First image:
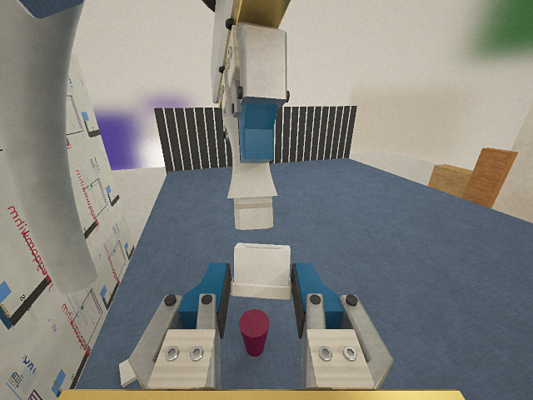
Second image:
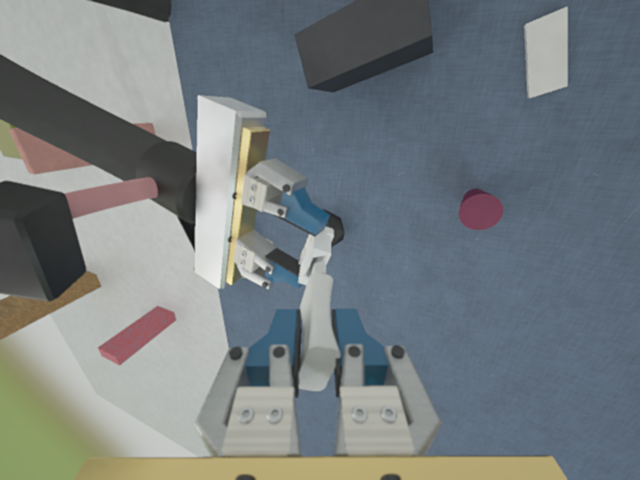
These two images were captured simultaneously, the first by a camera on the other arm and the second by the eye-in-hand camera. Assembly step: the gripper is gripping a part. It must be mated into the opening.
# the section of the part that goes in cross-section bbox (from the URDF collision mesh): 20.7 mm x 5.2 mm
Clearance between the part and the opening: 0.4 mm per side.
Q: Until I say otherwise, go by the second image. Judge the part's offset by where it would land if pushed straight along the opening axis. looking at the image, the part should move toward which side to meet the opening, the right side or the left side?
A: the left side
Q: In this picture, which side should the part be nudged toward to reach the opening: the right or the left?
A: It should be nudged toward the left.
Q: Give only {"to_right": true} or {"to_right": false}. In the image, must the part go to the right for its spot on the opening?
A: {"to_right": false}
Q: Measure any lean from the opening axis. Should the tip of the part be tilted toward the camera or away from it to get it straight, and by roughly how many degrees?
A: Toward the camera, 5°
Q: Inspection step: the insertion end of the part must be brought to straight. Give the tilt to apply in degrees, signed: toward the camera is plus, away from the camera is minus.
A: 5°
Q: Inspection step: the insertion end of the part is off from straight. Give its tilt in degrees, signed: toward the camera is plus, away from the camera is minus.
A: -5°
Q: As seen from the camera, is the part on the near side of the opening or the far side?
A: near
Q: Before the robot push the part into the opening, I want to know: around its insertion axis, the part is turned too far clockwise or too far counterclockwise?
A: Too far counterclockwise
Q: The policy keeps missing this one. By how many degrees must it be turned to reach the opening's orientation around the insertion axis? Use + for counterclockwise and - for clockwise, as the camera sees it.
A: -5°
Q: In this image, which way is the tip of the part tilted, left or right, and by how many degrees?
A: Left, 3 degrees
